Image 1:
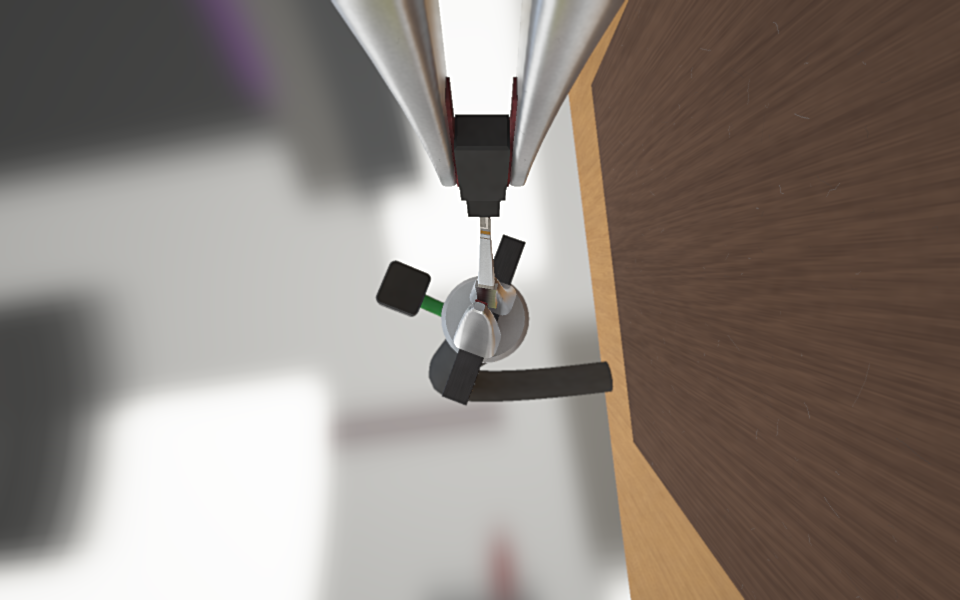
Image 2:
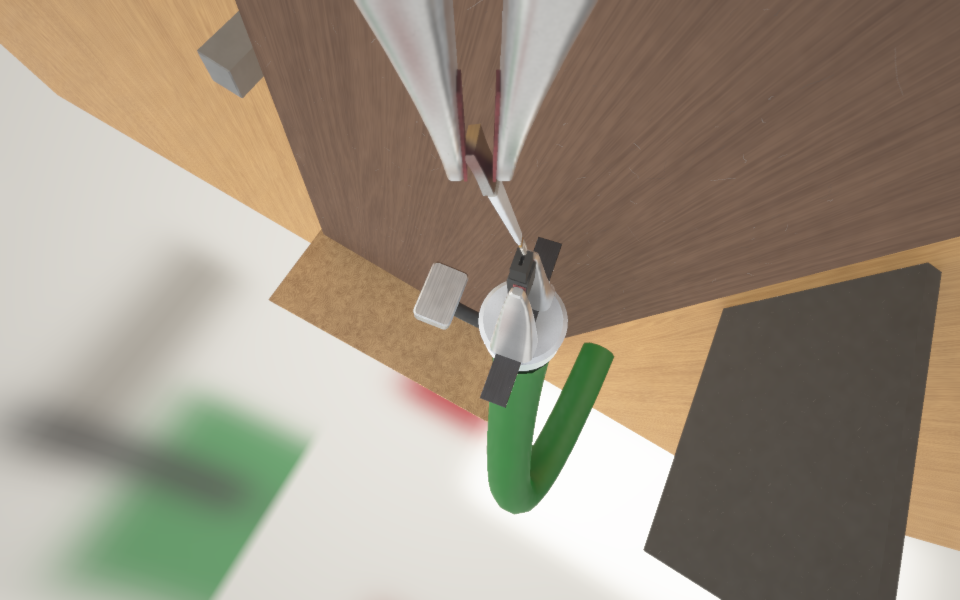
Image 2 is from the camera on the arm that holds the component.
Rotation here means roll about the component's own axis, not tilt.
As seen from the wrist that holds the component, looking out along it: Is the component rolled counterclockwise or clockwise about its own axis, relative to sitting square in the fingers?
Clockwise

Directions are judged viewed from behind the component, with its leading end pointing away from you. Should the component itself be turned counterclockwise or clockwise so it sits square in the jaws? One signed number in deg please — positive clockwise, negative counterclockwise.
-10

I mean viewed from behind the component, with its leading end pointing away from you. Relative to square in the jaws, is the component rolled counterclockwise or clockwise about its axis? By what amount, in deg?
10 deg clockwise
